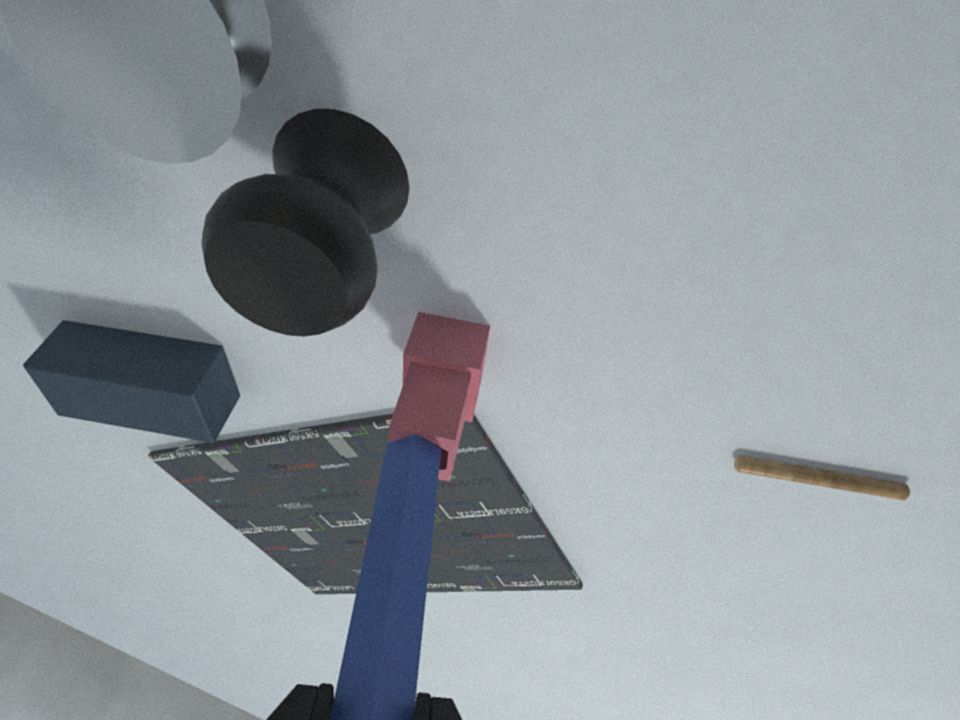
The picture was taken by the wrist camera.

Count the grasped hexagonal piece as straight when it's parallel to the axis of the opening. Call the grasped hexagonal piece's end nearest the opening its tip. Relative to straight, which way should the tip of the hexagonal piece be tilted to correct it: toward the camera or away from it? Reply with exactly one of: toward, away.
toward

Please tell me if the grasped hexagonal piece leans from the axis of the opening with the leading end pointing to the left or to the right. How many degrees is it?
Left, 5 degrees

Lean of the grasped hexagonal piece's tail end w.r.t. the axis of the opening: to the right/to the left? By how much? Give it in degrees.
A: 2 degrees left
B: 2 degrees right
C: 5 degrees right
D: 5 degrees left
C

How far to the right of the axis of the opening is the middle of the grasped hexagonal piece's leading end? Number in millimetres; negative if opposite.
-1.5

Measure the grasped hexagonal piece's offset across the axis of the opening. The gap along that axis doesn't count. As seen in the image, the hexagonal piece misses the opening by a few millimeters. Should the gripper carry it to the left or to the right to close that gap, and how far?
To the right, 1.5 mm

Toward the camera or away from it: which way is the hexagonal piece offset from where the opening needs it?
Toward

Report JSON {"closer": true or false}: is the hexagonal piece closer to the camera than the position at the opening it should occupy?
{"closer": true}

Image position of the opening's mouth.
(420, 455)

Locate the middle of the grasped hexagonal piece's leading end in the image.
(413, 457)

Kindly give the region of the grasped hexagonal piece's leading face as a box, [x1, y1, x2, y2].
[386, 435, 441, 478]

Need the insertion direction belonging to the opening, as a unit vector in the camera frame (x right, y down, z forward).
[0.18, -0.71, 0.68]

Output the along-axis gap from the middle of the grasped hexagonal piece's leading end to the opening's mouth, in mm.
1.8 mm

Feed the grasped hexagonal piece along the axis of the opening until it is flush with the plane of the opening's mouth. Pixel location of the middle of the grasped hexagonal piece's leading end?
(415, 451)
